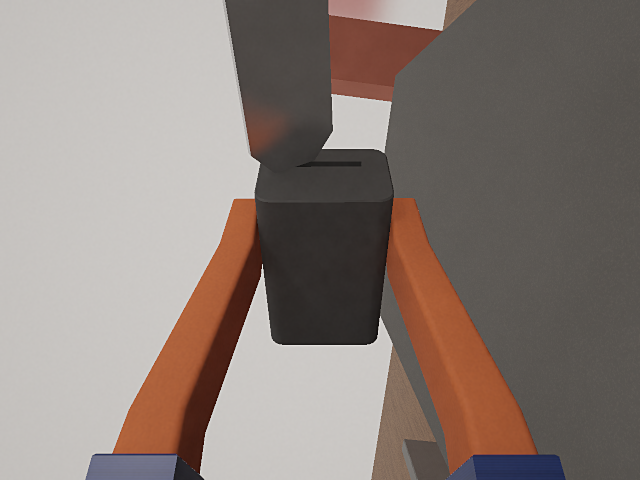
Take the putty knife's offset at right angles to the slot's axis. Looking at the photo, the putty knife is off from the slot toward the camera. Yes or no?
Yes
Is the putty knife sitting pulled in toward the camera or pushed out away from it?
Pulled in toward the camera, 1.5 mm.
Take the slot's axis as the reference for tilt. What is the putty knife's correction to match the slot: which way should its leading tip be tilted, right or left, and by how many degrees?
Left, 3 degrees
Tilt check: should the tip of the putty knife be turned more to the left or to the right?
left
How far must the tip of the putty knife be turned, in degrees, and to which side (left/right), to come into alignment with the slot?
3 degrees, left
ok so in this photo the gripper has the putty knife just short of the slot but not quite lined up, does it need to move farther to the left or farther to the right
farther to the right
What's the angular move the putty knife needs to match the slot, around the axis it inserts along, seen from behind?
29 degrees clockwise
